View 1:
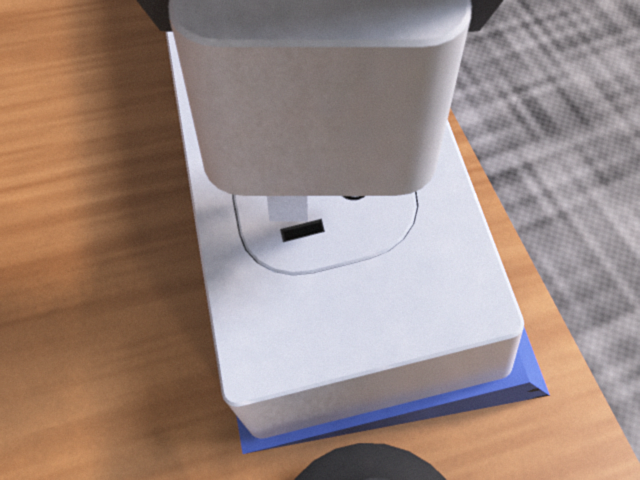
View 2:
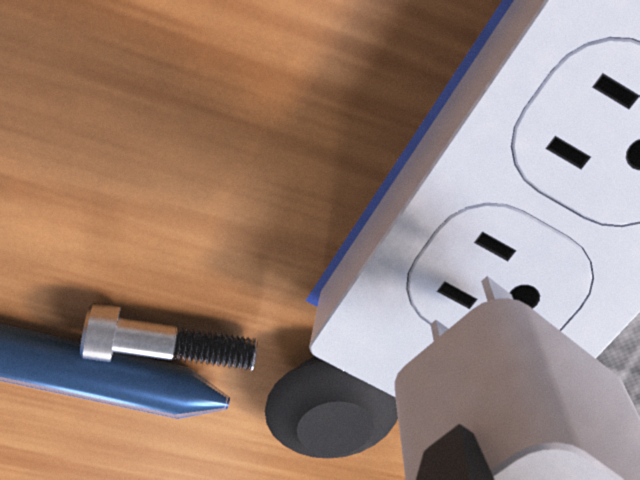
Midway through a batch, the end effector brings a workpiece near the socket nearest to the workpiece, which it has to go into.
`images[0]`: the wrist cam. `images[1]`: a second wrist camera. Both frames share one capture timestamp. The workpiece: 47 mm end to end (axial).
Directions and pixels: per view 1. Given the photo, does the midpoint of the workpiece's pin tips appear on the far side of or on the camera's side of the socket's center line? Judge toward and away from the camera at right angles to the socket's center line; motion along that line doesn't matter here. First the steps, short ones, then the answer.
View 1: leading end at (319, 186), socket at (322, 194)
View 2: leading end at (489, 322), socket at (498, 283)
Let g be the gap along the axis, d the offset away from view 1's camera, and s the offset to the right in view 1
s ≈ -0.2 mm
In view 1 it looks 1.4 mm out along the axis: 0.54 g + 0.84 d = 1.4
In view 2 it looks 6.8 mm out along the axis: 0.52 g - 0.61 d + 0.6 s = 6.8
Solving: g = 8.7 mm, d = -3.9 mm
=> Camera's side
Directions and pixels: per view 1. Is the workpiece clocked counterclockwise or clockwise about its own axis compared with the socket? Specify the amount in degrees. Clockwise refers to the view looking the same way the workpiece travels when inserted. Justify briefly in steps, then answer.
Across its leading end, its midline runs from (271, 186) to (368, 186)
Matched to the socket, that would run from (272, 195) to (367, 178)
So it's rolled about 12° clockwise
=> Clockwise, 12°
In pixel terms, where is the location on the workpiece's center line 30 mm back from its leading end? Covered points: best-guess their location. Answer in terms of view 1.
(319, 62)
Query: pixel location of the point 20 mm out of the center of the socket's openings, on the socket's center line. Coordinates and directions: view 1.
(307, 127)
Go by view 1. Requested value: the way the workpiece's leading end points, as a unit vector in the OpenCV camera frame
[0.00, 0.50, 0.87]
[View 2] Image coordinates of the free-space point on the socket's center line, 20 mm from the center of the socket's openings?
(509, 345)
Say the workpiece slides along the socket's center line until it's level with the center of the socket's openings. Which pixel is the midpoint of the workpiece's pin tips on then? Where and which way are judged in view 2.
(485, 297)
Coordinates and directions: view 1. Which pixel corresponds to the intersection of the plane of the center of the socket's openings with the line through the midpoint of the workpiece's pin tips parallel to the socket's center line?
(326, 212)
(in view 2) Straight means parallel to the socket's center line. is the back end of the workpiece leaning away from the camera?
yes
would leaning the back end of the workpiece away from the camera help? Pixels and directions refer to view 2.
no
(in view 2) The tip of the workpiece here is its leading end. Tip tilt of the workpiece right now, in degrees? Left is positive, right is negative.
+5°
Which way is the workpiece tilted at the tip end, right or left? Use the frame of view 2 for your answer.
Left
